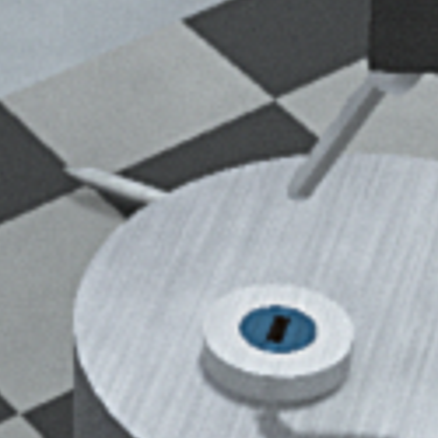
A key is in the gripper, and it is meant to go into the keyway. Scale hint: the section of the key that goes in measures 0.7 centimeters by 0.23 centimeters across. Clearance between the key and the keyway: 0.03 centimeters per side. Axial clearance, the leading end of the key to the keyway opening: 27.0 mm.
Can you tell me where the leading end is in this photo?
[293, 195]
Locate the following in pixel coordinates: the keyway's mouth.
[278, 329]
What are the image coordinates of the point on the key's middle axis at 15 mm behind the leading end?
[340, 129]
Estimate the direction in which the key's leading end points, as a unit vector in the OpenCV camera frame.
[-0.43, 0.69, 0.59]
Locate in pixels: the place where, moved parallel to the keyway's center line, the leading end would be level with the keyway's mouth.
[285, 331]
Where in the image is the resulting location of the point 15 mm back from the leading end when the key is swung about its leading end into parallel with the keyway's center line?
[297, 116]
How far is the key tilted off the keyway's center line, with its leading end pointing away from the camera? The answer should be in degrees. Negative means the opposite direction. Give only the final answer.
3
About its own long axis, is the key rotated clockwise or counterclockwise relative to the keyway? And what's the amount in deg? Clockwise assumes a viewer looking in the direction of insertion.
Unclear from this view: probably between 1 deg clockwise and 31 deg counterclockwise. I'd look again from closer, or from another side.
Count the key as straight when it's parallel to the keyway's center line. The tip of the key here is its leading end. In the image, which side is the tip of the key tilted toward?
Left
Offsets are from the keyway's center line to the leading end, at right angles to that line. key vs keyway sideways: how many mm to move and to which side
1.2 mm, left
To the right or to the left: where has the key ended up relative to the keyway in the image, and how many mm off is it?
To the right, 1.2 mm
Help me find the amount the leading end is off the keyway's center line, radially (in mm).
1.2
